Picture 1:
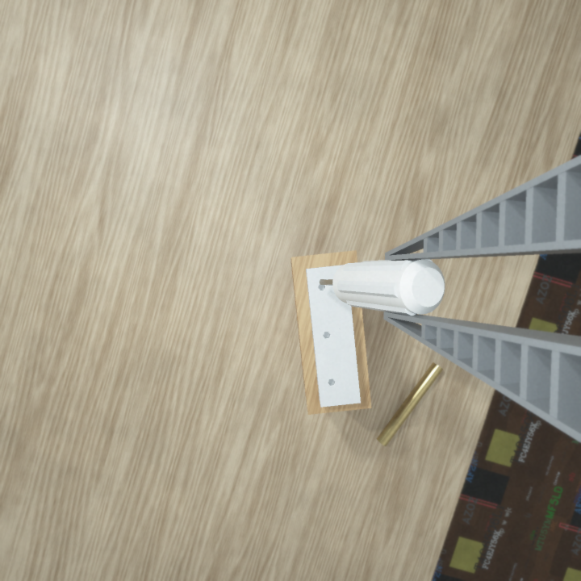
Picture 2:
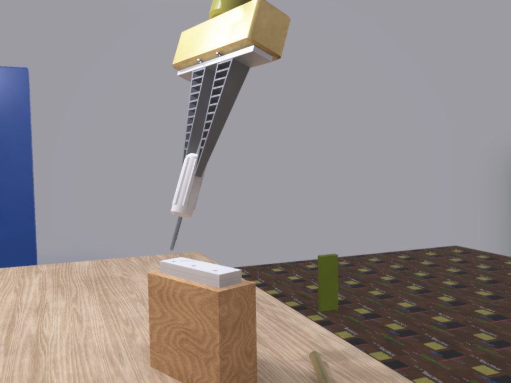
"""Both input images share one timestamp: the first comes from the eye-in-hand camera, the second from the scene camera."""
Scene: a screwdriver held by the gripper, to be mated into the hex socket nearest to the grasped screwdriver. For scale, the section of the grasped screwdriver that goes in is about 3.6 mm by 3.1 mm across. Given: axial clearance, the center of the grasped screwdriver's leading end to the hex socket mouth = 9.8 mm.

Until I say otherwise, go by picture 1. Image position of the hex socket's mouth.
[322, 287]

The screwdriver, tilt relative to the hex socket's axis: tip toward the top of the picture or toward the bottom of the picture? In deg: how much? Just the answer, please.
down, 1°

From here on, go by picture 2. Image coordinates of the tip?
[171, 250]

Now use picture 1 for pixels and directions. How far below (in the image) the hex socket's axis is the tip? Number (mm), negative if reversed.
-4

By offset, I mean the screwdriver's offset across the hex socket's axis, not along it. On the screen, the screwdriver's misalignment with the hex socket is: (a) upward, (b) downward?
(a) upward

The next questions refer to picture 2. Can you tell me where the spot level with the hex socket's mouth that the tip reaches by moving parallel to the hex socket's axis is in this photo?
[171, 260]

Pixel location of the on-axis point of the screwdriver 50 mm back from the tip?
[185, 198]

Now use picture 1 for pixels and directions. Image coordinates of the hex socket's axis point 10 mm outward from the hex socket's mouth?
[323, 288]

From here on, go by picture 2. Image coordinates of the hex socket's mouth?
[174, 261]

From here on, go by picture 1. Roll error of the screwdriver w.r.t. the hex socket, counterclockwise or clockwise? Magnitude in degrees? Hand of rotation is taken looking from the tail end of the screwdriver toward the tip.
Unclear from this view: somewhere between 37° clockwise and 2° counterclockwise. A closer look or another angle would help.

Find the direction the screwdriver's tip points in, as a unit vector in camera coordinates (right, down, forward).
[-0.34, -0.04, 0.94]

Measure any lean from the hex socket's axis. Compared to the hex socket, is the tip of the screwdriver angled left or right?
Left.

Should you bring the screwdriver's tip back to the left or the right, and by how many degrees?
The right, 20°

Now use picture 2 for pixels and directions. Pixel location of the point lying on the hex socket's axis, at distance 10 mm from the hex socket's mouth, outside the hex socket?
[174, 250]

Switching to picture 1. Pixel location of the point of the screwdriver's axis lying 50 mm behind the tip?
[366, 284]

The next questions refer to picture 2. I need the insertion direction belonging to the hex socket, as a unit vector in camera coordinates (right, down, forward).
[0.02, 1.00, 0.07]

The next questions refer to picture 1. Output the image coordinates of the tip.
[321, 281]

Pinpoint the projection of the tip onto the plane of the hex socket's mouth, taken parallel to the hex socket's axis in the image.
[320, 281]

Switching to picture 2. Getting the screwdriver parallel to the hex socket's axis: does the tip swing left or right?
right

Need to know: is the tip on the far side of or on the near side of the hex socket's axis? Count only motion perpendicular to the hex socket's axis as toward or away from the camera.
far side
